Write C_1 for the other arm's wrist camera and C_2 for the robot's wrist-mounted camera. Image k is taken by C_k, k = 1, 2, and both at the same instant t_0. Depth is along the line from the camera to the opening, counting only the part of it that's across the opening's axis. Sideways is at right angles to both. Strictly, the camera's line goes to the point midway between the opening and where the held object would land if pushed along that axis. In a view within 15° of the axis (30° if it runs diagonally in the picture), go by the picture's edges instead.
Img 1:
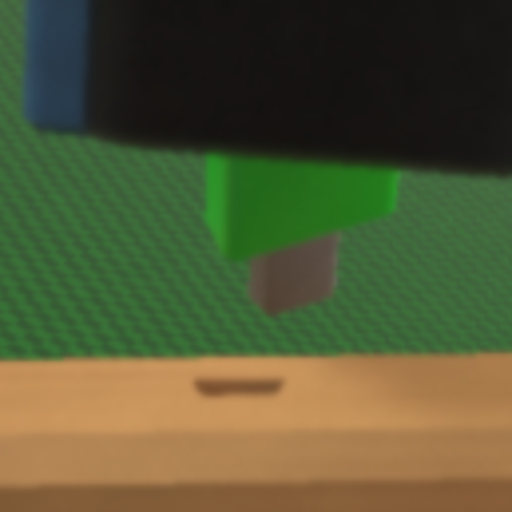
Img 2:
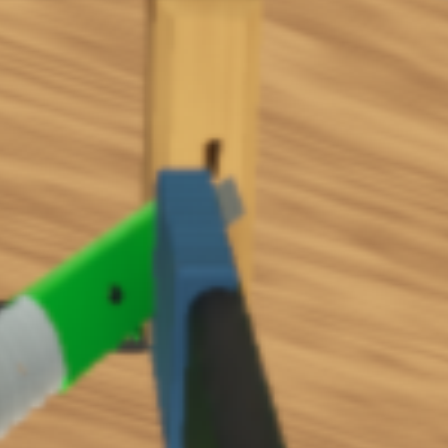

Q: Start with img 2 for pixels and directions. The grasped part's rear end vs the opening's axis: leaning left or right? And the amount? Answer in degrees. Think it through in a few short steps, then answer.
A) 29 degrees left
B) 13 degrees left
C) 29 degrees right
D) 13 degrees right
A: Tip at [233, 195]
30 mm back along its center line: [104, 293]
If it were straight, that would be at [273, 296]
The difference has a component of 157.4 px left
At about 10.92 px/mm, that's 157.4 / 10.92 = 14.4 mm
Its rear end leans asin(14.4 / 30) = 29° that way, so its tip points right
Final answer: A
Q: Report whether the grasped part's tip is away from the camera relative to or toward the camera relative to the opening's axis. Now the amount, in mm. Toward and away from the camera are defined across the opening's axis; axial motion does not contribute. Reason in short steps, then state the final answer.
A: Img 2: tip at [233, 195], opening at [212, 158]
Img 1: tip at [294, 295], opening at [239, 387]
Let g be the gap along the axis, d the offset away from img 2's camera, and s the offset to the right in img 2
s ≈ 0.7 mm
In img 2 it looks 4.4 mm out along the axis: 0.3 g + 0.95 d - 0.01 s = 4.4
In img 1 it looks 4.5 mm out along the axis: 0.89 g + 0.17 d + 0.43 s = 4.5
Solving: g = 4.1 mm, d = 3.4 mm
Final answer: Away, 3.4 mm
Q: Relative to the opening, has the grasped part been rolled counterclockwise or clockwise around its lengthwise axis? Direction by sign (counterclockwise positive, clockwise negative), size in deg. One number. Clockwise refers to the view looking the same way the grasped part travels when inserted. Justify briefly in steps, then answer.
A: Across its tip, its midline runs from [226, 176] to [239, 214]
Matched to the opening, that would run from [233, 176] to [232, 214]
So it's rolled about 22° counterclockwise
Final answer: 22
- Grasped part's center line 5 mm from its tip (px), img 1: [298, 236]
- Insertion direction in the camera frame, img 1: [0.01, 0.83, 0.56]
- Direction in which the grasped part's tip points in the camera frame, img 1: [-0.05, 0.44, 0.90]
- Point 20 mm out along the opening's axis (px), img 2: [234, 217]
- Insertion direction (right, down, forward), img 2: [0.01, -0.22, 0.97]
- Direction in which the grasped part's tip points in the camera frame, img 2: [0.51, -0.23, 0.83]
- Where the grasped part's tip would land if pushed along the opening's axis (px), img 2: [228, 183]
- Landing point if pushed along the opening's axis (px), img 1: [295, 368]
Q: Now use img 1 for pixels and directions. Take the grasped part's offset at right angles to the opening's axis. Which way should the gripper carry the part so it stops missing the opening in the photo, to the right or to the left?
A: It should carry it to the left.
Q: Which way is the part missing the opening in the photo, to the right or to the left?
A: It's missing it to the right.
